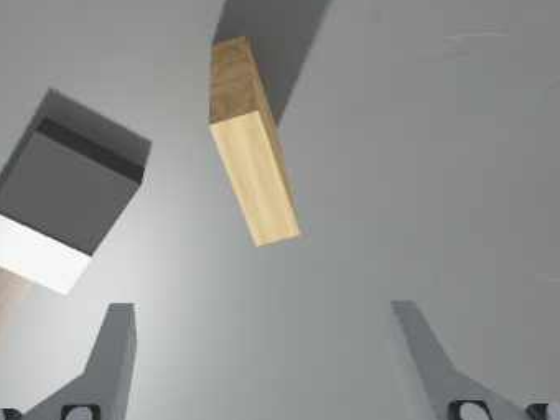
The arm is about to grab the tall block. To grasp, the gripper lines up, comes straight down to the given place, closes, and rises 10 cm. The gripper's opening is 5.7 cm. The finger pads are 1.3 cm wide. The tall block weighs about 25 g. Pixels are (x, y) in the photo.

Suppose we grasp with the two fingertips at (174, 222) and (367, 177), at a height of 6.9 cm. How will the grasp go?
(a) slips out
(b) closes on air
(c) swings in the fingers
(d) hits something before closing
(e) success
b
